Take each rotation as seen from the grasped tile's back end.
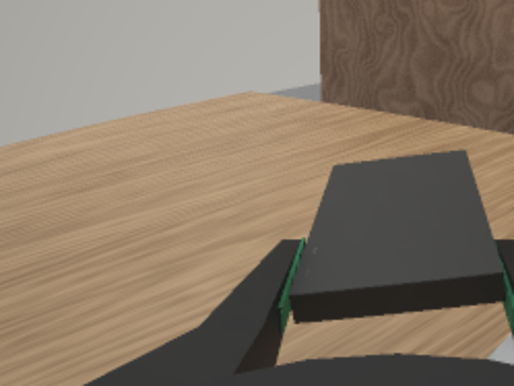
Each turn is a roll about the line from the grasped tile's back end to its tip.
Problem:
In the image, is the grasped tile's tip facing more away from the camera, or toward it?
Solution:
Away
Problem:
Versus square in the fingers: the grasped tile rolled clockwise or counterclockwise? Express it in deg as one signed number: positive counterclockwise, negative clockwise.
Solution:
7
